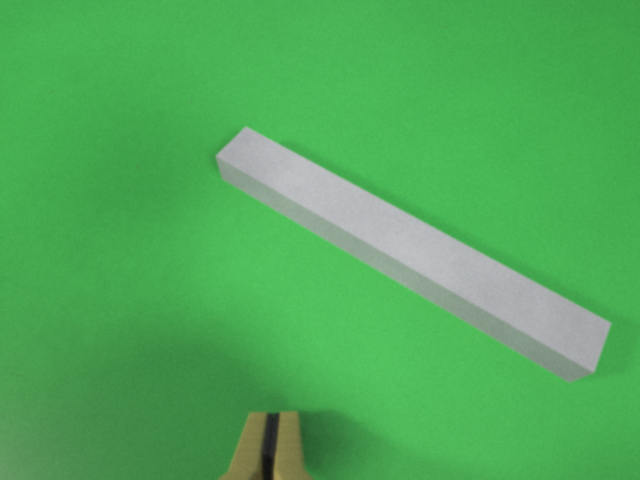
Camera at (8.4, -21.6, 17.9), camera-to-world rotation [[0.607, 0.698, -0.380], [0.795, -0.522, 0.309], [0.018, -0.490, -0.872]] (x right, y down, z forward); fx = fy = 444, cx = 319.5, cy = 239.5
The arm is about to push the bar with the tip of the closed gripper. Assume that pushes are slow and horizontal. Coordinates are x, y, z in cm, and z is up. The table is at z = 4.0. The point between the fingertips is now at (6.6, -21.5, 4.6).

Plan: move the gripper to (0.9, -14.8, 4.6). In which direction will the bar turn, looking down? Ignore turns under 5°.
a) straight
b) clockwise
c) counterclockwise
b

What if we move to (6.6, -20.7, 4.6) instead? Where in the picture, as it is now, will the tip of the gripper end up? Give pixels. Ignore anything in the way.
(298, 408)
